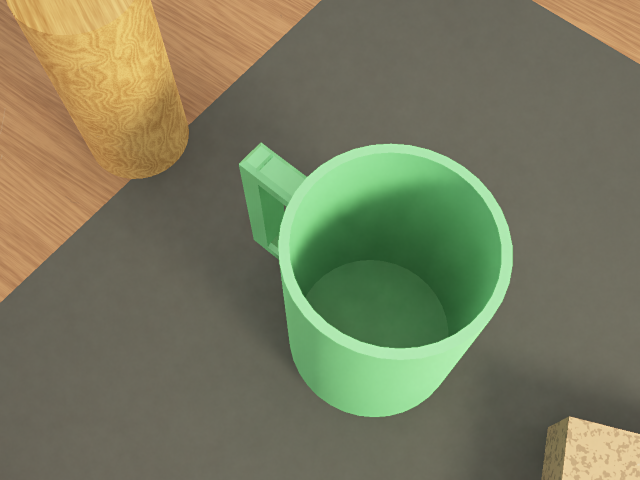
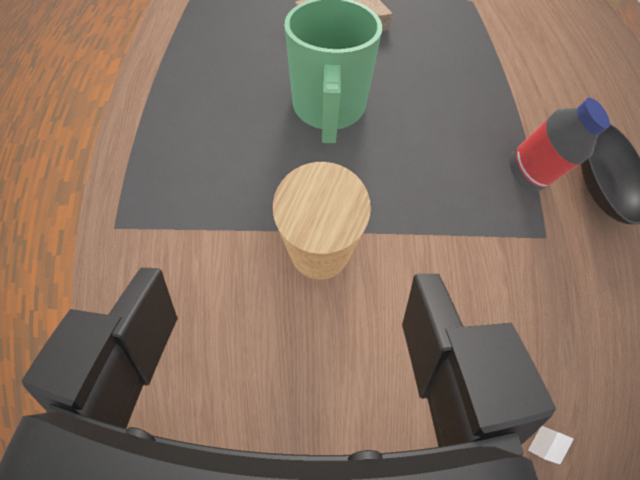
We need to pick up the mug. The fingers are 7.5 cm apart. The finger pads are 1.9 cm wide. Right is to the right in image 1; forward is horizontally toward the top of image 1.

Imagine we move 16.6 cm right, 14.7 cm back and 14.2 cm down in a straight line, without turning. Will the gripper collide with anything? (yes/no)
yes
